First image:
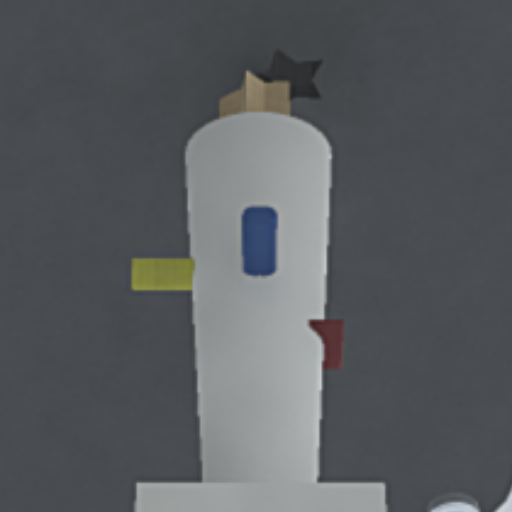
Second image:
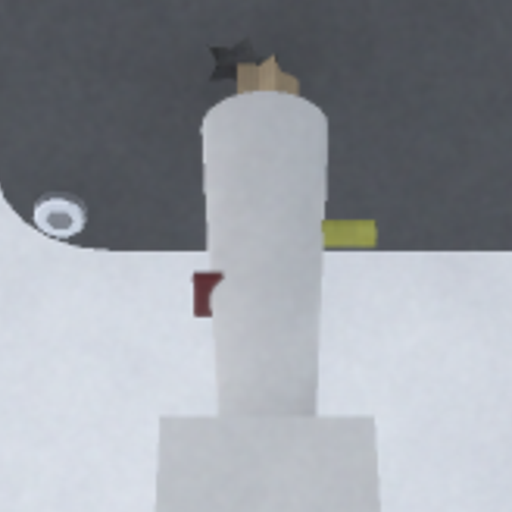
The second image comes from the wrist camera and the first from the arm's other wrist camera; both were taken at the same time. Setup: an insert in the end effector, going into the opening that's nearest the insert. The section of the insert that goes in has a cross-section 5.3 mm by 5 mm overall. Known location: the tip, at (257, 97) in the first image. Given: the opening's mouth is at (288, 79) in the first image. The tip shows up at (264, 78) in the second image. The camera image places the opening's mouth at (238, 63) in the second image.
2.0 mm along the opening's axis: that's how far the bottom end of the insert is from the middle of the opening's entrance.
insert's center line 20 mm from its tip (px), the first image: (259, 295)
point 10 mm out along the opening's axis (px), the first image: (290, 171)
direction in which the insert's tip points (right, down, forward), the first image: [0.00, -0.76, 0.65]
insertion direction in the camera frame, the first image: [0.00, -0.76, 0.65]
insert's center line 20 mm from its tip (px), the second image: (265, 252)
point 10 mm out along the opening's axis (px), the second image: (237, 144)
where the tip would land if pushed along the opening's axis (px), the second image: (264, 63)
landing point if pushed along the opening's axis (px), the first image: (257, 80)
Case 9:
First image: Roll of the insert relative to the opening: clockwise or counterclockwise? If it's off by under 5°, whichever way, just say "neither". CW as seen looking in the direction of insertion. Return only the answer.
neither
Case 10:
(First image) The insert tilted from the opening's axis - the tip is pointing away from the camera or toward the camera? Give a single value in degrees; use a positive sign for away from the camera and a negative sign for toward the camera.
0
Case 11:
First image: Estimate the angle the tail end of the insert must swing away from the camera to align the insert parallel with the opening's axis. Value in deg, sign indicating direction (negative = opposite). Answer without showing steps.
0
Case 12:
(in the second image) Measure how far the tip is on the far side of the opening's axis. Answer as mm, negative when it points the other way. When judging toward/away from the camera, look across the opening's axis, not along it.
0
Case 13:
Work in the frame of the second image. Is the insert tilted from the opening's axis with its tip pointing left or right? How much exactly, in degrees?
0°
